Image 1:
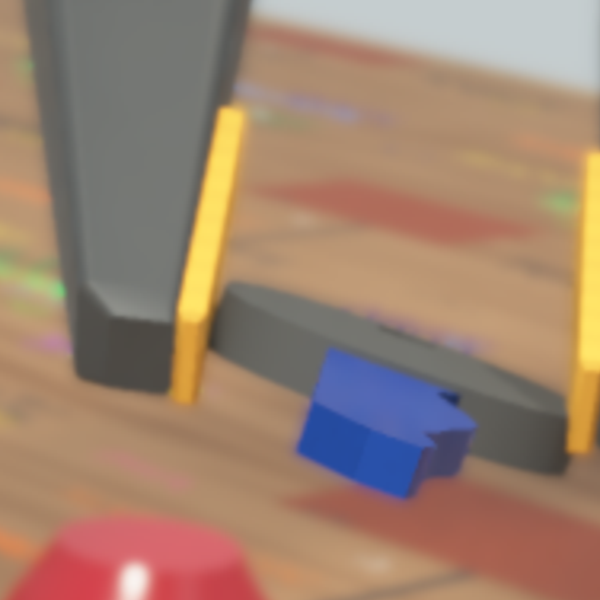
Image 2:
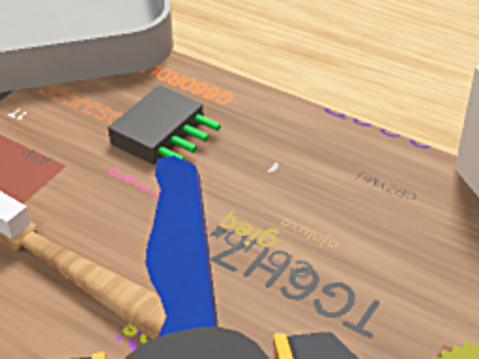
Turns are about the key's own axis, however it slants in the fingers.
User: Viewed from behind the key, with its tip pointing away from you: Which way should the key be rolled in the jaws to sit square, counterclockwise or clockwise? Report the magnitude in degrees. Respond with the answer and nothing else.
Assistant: 13° clockwise
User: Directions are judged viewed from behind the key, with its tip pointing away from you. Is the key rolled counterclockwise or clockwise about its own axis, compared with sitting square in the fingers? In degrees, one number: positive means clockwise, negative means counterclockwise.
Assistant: -13
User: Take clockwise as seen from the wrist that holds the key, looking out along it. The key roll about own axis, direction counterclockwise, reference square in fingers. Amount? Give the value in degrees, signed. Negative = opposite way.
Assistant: 13
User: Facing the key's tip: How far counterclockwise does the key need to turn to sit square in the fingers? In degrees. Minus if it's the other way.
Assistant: 13
